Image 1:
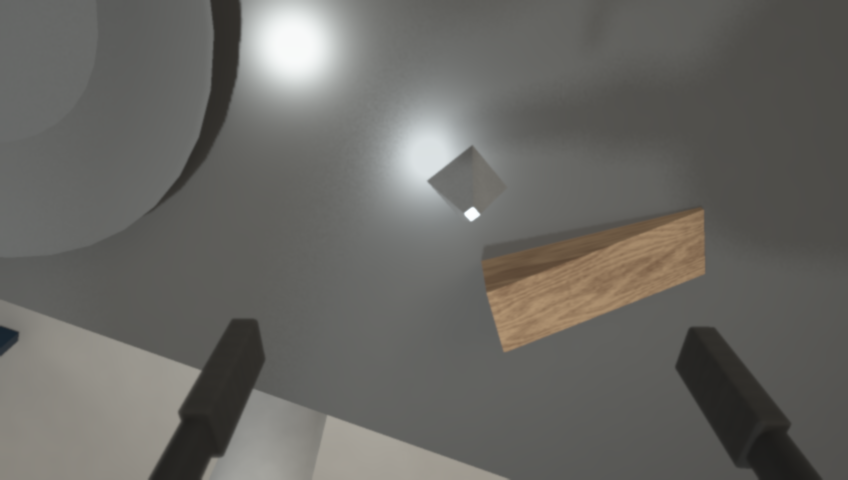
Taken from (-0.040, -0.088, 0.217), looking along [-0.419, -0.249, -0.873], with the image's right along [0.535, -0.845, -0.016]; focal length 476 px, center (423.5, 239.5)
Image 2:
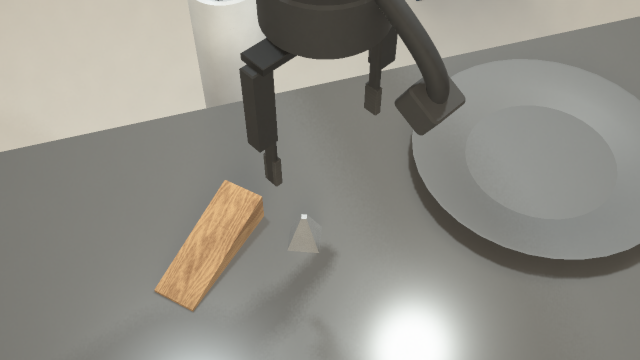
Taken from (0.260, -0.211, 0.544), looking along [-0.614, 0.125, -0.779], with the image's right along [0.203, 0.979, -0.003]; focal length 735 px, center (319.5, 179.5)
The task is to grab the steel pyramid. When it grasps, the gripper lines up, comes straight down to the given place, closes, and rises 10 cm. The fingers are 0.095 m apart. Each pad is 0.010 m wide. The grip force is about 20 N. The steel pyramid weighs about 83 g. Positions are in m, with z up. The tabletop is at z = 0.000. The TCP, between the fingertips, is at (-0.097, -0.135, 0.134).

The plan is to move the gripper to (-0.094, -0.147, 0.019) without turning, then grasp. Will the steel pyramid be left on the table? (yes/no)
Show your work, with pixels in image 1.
Open fingertips: (372, 173) and (586, 177)
Their height above the table: 0.019 m
Way in: clear.
The fingers overlap it by 0.007 m from their tips.
They meet a corner or a slope.
That's too steep for friction to hold.
Answer: yes
